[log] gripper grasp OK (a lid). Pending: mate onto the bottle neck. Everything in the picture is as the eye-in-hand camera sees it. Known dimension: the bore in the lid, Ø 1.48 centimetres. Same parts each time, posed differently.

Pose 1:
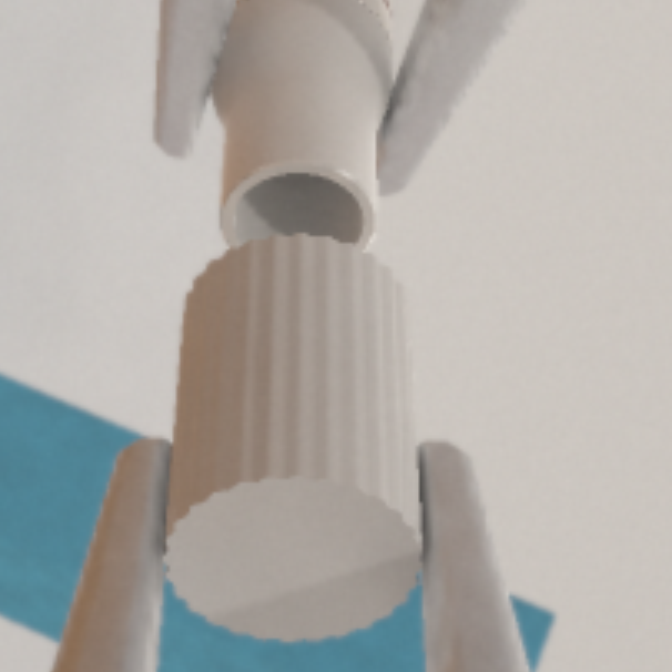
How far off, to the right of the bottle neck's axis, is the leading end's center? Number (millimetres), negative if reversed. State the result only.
0.0
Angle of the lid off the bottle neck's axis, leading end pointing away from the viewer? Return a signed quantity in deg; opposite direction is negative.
0.0
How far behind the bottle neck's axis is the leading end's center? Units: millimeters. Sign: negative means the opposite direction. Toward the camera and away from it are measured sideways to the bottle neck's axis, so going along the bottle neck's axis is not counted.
0.0
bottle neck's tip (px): [298, 222]
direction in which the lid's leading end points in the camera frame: [-0.01, -0.60, 0.80]
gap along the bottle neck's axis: 11.8 mm

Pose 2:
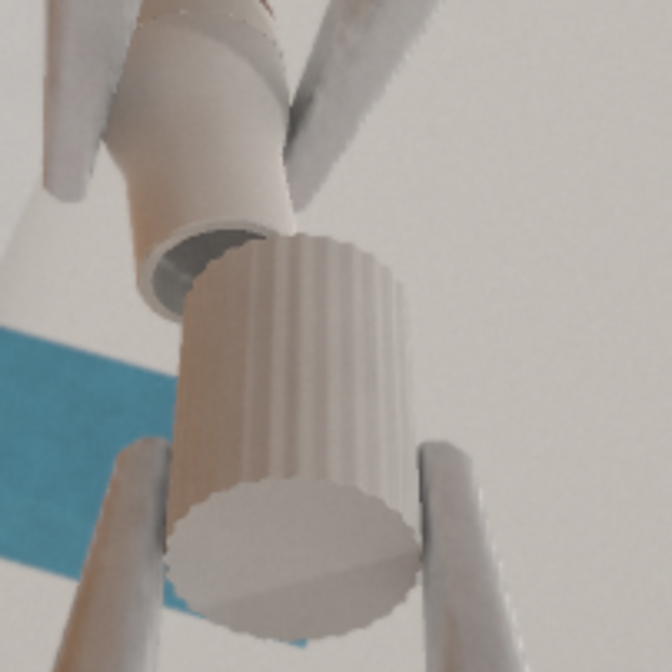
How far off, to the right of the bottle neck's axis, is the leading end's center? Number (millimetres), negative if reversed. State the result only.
5.8
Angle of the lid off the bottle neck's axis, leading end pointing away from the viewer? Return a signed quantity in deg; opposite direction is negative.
6.0
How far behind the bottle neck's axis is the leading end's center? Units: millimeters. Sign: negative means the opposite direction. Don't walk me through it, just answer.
1.8
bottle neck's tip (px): [220, 276]
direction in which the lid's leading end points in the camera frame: [-0.01, -0.60, 0.80]
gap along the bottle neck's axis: 4.4 mm

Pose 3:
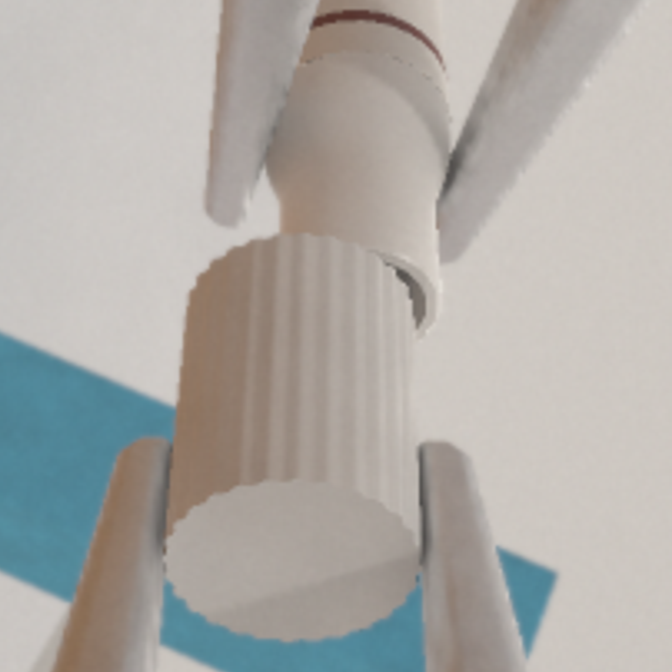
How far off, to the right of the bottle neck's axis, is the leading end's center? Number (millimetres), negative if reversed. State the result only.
-5.1
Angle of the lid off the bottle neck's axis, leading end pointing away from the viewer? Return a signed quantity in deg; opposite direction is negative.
0.6
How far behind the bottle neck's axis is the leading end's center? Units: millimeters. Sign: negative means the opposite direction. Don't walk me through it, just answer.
-2.7
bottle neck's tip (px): [359, 306]
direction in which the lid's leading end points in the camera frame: [0.00, -0.61, 0.79]
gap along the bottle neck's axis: 3.6 mm

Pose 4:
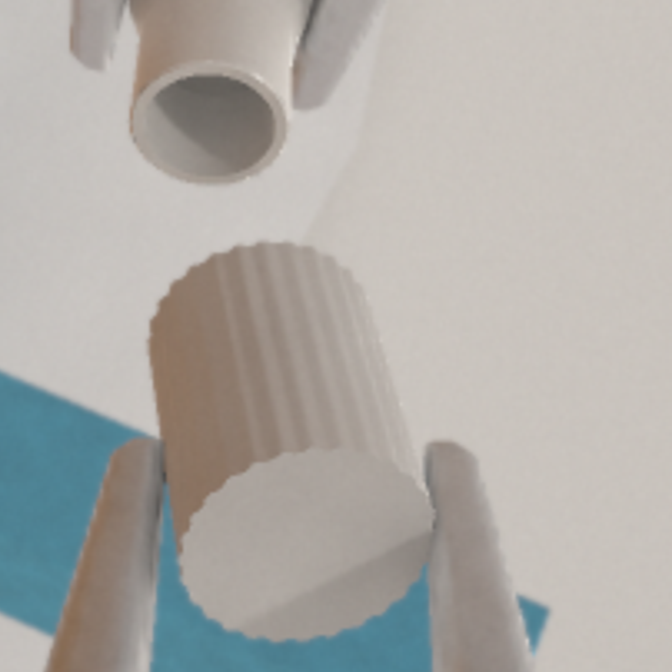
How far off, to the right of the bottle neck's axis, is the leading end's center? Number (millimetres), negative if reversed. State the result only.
5.3
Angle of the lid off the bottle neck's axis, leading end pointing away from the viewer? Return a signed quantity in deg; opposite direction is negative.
7.6
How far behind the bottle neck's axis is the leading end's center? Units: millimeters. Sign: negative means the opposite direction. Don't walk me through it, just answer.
9.7
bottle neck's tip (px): [209, 126]
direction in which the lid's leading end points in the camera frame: [-0.18, -0.49, 0.85]
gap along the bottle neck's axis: 15.2 mm

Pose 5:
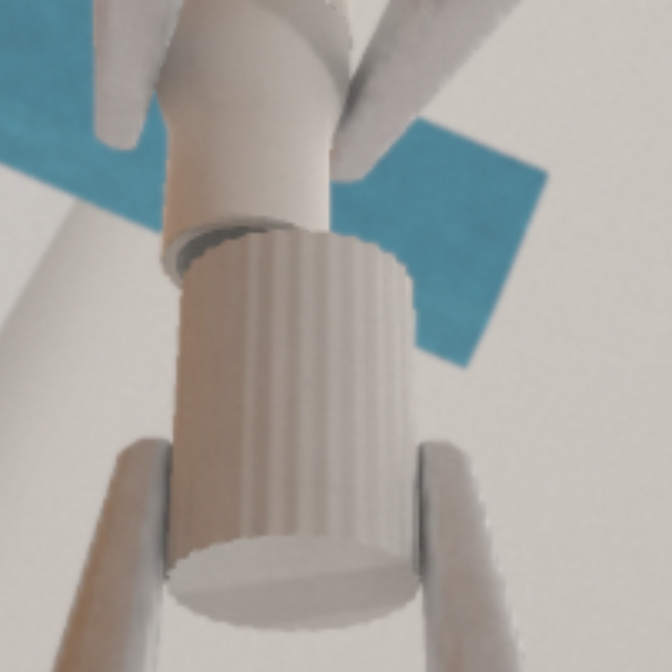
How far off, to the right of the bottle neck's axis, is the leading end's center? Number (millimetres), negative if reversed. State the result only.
4.4
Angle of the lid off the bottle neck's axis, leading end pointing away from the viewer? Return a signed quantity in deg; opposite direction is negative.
-2.0
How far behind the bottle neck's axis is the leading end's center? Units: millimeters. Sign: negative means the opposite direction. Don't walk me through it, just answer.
-0.7
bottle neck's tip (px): [245, 265]
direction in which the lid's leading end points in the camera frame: [0.00, -0.80, 0.61]
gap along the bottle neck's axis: 2.7 mm

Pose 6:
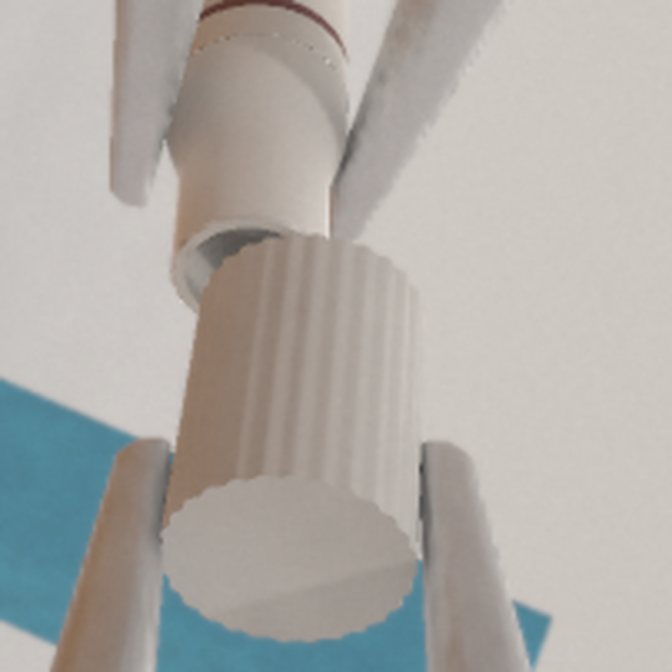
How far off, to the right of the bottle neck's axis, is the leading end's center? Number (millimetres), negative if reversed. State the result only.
5.5
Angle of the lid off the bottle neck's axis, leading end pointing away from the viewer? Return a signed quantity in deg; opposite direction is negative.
-0.1
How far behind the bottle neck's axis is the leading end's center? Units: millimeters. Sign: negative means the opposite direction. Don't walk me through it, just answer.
-4.2
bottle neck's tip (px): [249, 276]
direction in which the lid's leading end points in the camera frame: [0.06, -0.60, 0.80]
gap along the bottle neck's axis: 9.1 mm

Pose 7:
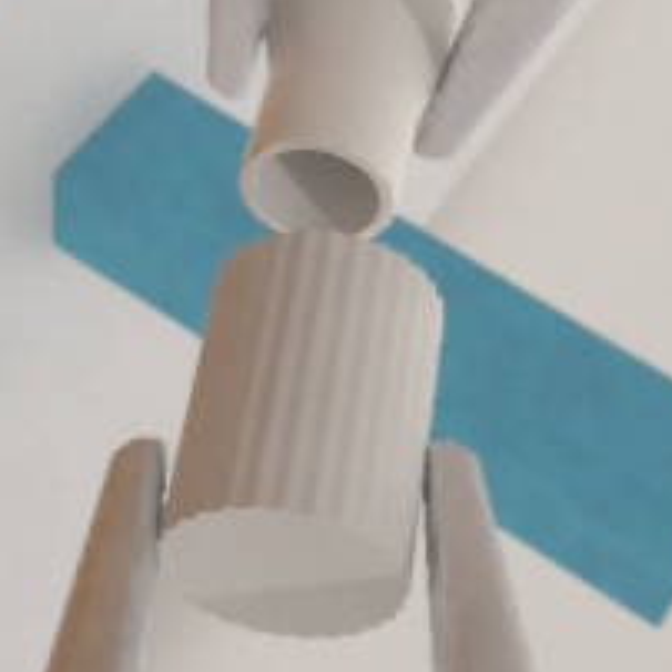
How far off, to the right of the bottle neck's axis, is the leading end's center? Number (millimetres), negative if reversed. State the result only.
3.2
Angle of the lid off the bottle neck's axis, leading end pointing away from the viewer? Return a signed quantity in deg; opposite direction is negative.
-1.7
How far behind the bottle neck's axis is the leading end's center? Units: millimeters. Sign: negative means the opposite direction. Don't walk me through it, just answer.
-2.3
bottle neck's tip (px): [316, 195]
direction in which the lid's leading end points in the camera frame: [0.14, -0.71, 0.69]
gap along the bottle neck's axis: 13.0 mm

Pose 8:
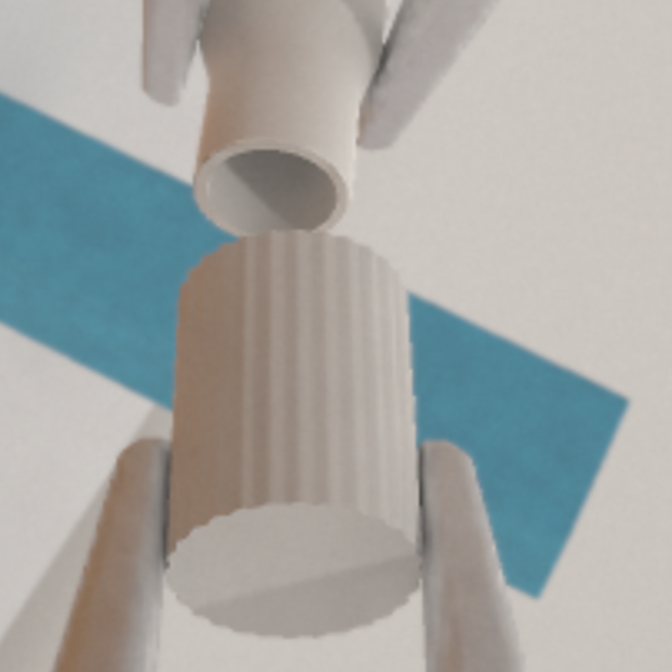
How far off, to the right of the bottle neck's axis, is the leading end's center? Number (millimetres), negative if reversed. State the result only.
2.9
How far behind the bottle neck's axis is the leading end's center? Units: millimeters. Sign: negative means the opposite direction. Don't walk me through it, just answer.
-0.9
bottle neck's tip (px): [271, 194]
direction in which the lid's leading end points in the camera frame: [-0.02, -0.69, 0.72]
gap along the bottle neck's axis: 12.5 mm
